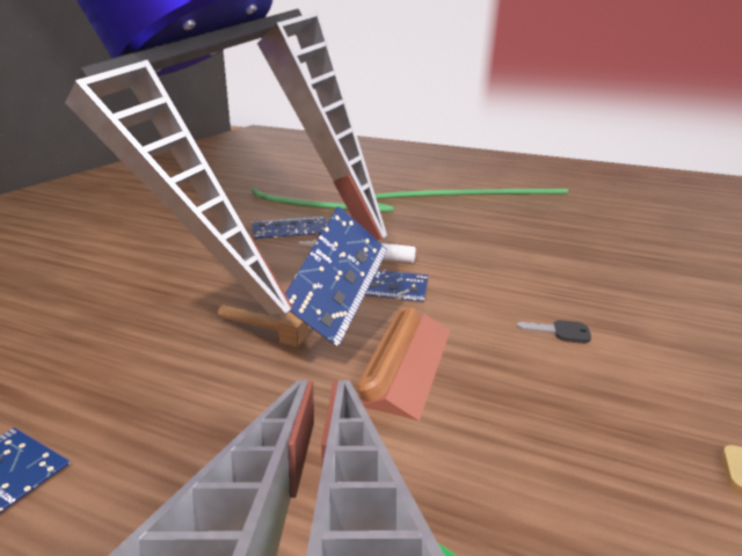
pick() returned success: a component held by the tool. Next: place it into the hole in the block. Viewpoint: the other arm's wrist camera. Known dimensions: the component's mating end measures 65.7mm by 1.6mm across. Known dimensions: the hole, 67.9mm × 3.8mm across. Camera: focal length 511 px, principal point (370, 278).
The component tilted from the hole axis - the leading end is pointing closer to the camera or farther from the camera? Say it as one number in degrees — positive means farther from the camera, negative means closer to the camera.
9

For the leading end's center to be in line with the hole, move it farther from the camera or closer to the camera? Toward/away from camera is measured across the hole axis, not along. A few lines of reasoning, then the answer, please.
Leading end at (363, 295), hole at (387, 340)
Gap along the axis ≈ 26.5 mm
Pushed straight in, it lands at (385, 335)
Its miss has a component of 5.0 px farther from the camera
Scale that way ≈ 0.67 px/mm
Offset = 5.0 / 0.67 = 7.5 mm
So: closer

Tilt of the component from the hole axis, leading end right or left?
right

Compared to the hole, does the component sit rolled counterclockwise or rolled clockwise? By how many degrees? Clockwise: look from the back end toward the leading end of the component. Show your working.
Across its leading end, its midline runs from (338, 344) to (385, 251)
Matched to the hole, that would run from (354, 338) to (371, 259)
So it's rolled about 24° clockwise
So: clockwise, 24°
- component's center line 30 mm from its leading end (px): (322, 262)
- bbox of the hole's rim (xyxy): [365, 309, 406, 377]
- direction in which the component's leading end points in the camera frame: [0.70, 0.60, 0.39]
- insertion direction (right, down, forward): [0.46, 0.85, 0.25]
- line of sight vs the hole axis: 68°
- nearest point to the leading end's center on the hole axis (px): (365, 299)
